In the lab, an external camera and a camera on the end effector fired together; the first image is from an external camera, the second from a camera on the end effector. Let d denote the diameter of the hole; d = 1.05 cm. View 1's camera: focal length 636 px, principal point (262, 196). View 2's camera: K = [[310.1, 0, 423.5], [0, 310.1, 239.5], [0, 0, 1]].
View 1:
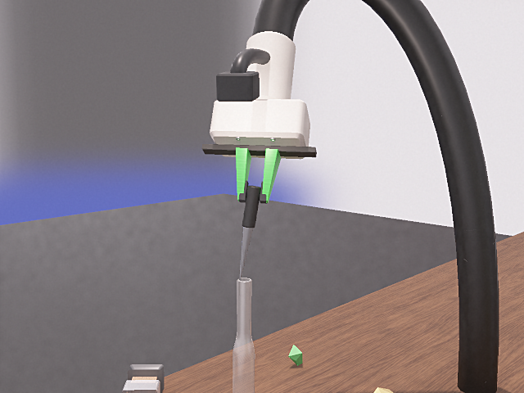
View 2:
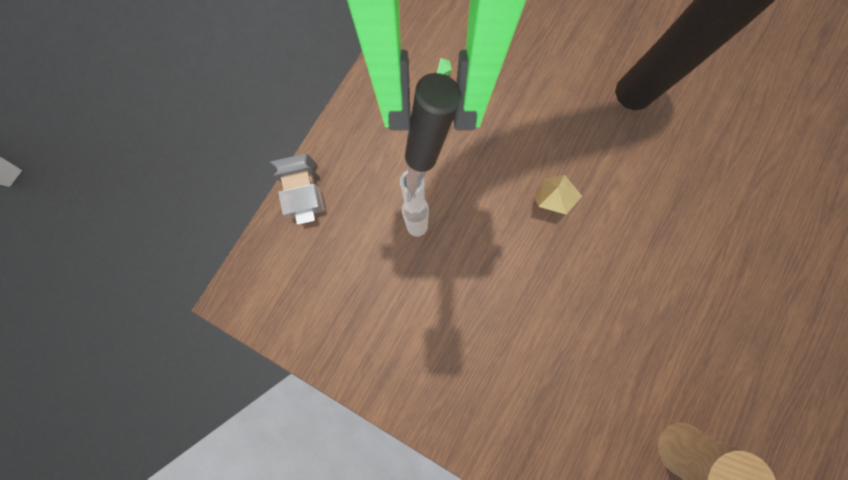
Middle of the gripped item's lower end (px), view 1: (239, 280)
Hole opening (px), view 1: (244, 279)
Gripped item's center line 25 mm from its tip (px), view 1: (243, 255)
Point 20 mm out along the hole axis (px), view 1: (244, 260)
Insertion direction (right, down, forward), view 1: [-0.01, 0.99, 0.15]
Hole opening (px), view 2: (412, 181)
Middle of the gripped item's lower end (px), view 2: (408, 200)
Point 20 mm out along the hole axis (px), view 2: (410, 169)
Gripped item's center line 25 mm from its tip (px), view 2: (413, 184)
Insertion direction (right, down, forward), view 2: [0.00, 0.12, 0.99]
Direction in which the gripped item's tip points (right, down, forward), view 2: [-0.14, 0.20, 0.97]
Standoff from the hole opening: 3.0 mm
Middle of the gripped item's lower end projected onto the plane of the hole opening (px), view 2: (408, 201)
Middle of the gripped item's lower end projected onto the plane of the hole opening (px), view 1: (239, 283)
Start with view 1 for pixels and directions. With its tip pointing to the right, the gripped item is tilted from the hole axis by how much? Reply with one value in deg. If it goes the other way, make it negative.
-8.6
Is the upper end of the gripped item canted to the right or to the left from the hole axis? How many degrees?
8.6° right
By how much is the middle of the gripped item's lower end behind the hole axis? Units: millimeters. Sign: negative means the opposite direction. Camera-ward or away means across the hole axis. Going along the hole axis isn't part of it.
-11.5
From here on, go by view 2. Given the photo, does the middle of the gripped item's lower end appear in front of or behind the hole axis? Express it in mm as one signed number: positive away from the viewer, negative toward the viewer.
-11.9
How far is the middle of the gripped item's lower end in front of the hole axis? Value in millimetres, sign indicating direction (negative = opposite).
+11.9
